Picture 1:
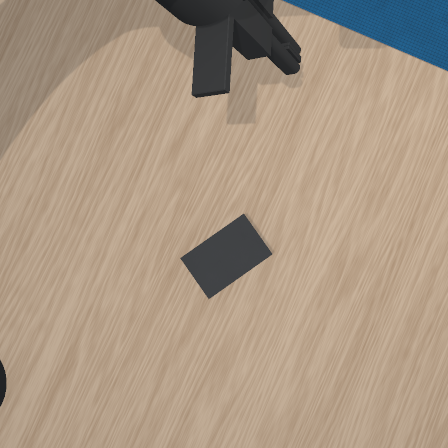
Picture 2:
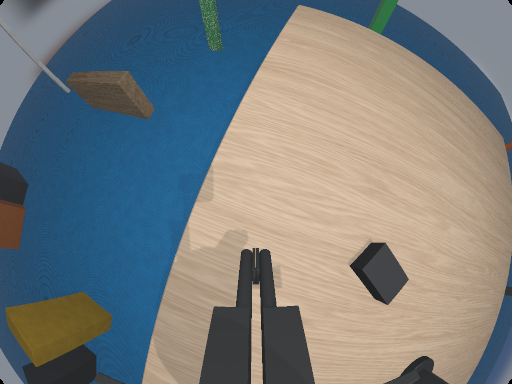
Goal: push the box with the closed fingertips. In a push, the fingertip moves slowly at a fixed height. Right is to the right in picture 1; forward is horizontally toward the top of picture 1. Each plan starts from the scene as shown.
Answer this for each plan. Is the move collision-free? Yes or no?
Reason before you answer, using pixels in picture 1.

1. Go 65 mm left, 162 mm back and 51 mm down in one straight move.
Path of the gripper's tip: (292, 61) to (214, 259)
Height above the table: 82 mm to 30 mm
After 158 mm, a finger hits the box at (217, 234).
Answer: No

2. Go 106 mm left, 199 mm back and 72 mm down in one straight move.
Path of the gripper's tip: (292, 61) to (171, 296)
Height above the table: 82 mm to 10 mm
After 160 mm, a finger hits the box at (206, 239).
Answer: No

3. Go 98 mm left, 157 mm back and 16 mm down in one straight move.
Path of the gripper's tip: (292, 61) to (174, 254)
Height above the table: 82 mm to 66 mm
Nothing is in the way.
Answer: Yes

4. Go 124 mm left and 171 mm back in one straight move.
Path of the gripper's tip: (292, 61) to (137, 272)
Height above the table: 82 mm to 82 mm
Nothing is in the way.
Answer: Yes

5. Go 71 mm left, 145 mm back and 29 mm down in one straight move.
Path of the gripper's tip: (292, 61) to (206, 239)
Height above the table: 82 mm to 53 mm
Nothing is in the way.
Answer: Yes
